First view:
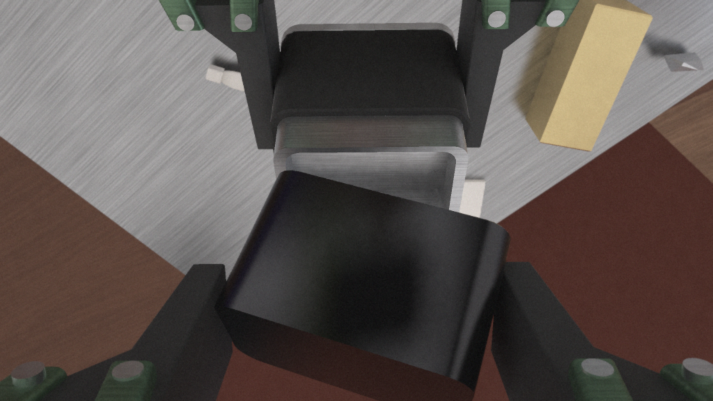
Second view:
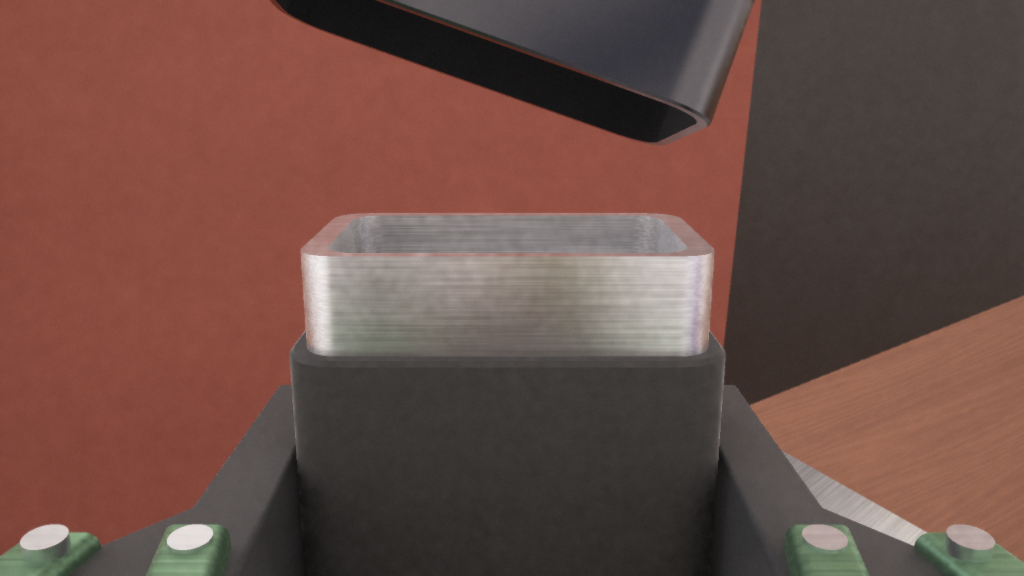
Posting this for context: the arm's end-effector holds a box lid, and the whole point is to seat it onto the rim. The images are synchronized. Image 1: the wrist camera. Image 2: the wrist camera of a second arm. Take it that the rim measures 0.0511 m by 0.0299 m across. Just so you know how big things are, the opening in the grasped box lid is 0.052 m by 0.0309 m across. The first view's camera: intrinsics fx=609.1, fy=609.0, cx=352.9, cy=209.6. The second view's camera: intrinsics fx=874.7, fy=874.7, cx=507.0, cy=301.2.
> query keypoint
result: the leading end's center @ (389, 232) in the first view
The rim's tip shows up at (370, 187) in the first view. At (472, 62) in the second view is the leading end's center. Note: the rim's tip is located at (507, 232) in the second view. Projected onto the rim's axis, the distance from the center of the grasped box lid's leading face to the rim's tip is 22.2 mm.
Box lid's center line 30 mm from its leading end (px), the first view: (348, 346)
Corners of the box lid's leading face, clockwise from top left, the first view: (273, 163), (516, 226), (492, 292), (293, 236)
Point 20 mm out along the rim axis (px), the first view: (371, 244)
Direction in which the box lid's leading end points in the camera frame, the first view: [0.32, -0.81, 0.48]
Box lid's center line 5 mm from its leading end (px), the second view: (486, 22)
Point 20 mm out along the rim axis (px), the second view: (507, 79)
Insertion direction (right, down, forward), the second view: [0.00, 0.96, 0.27]
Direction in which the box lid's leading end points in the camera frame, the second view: [-0.32, 0.94, 0.07]
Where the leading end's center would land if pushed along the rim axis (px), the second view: (474, 243)
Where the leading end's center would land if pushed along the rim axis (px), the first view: (386, 168)
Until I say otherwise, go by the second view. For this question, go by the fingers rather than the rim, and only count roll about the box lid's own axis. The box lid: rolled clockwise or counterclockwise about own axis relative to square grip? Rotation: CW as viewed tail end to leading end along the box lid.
Counterclockwise
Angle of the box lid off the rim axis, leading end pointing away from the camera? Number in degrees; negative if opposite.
-10.9
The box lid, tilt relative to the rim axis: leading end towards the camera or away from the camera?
Towards
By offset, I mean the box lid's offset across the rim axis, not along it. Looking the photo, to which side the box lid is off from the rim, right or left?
Left
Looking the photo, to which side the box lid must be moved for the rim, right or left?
Right
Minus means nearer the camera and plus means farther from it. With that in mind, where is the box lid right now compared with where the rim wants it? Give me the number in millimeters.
-7 mm
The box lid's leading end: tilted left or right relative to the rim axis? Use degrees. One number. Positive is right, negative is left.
-19.1
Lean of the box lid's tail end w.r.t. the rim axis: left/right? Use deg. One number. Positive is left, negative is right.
-19.1
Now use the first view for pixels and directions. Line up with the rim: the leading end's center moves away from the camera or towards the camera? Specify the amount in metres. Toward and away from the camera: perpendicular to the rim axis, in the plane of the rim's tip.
Away, 0.007 m
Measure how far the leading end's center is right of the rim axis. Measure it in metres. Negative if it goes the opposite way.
+0.004
